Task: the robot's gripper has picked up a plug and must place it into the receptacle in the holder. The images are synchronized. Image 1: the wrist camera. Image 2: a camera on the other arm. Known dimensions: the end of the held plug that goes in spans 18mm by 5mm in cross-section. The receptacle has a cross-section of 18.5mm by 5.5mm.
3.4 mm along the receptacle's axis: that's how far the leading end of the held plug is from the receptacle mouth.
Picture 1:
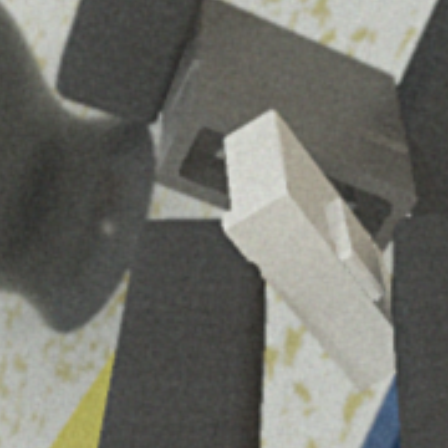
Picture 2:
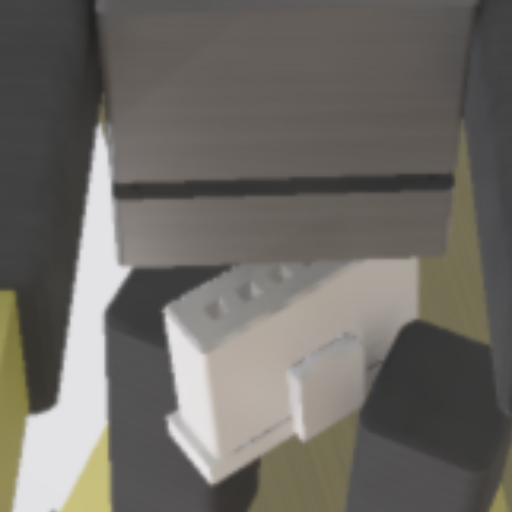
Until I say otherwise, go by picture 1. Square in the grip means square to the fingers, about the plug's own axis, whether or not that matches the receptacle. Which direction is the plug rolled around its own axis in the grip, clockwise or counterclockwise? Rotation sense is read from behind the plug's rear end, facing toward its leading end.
counterclockwise
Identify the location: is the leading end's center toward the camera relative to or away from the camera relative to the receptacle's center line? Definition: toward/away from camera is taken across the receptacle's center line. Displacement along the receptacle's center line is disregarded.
toward
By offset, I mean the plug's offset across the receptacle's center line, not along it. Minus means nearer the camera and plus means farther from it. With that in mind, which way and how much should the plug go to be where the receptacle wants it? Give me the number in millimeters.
+1.1 mm
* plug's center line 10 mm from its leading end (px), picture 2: [300, 355]
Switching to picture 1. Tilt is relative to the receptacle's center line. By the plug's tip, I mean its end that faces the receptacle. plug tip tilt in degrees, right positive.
-4.1
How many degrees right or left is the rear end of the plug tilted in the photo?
4.1° right.
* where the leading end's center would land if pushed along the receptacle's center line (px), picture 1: [305, 177]
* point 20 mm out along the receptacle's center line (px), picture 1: [293, 332]
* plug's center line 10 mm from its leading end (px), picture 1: [320, 268]
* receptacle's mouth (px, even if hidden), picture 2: [279, 212]
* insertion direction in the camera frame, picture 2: [0.03, -0.72, -0.69]
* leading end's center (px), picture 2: [293, 265]
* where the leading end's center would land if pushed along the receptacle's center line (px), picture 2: [294, 232]
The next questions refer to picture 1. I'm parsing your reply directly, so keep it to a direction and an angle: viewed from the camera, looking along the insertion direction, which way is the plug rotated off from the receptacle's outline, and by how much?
clockwise 32.1°
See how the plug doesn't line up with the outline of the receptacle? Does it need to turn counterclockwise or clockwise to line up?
counterclockwise
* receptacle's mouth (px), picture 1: [287, 189]
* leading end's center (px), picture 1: [306, 199]
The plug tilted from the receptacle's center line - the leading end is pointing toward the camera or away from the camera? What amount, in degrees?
toward, 0.3 deg
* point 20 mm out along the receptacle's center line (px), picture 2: [276, 387]
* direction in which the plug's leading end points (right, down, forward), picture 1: [-0.15, -0.61, 0.78]
